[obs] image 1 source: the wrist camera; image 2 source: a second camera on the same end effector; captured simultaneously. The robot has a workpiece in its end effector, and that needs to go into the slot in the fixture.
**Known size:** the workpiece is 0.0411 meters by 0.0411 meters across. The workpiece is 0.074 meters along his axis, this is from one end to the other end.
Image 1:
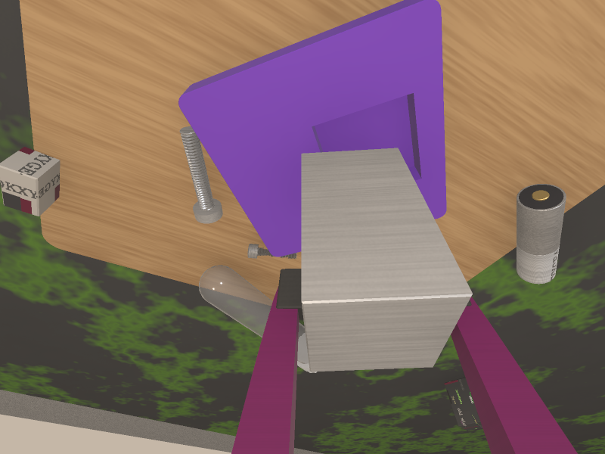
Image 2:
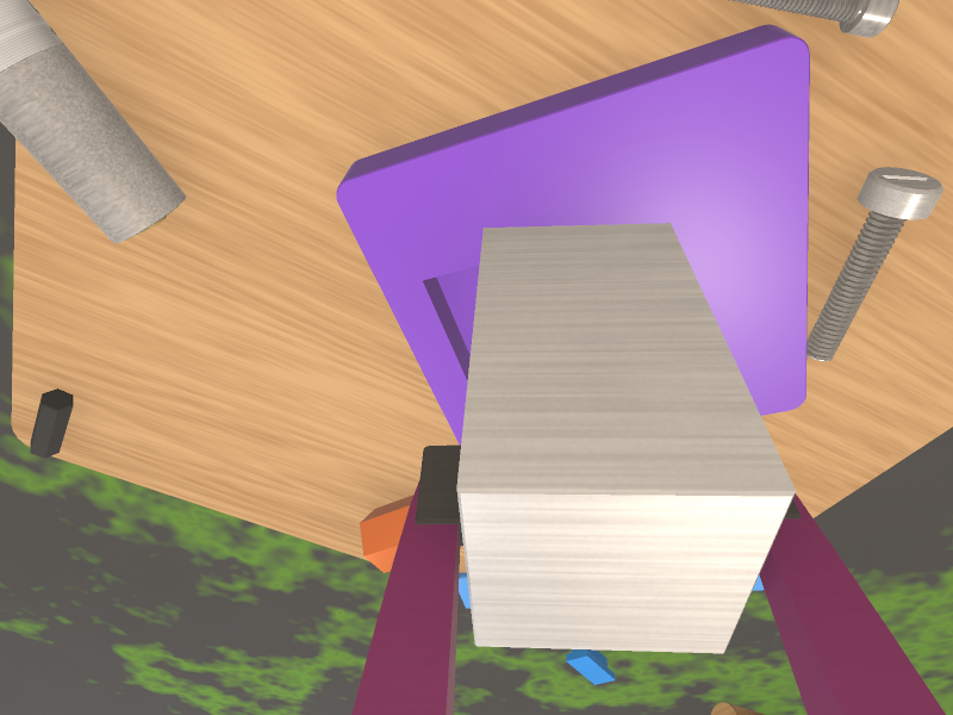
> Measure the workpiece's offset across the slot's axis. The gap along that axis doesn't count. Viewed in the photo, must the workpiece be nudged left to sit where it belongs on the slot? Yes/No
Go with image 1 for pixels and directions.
No
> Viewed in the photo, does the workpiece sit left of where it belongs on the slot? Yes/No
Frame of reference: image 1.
Yes
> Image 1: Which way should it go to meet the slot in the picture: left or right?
Right
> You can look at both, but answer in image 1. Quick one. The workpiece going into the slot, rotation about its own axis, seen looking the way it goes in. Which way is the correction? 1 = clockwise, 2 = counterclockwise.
2
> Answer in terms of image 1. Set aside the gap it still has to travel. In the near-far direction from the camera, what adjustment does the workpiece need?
Move it nearer the camera.
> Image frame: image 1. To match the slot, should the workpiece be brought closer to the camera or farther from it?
Closer
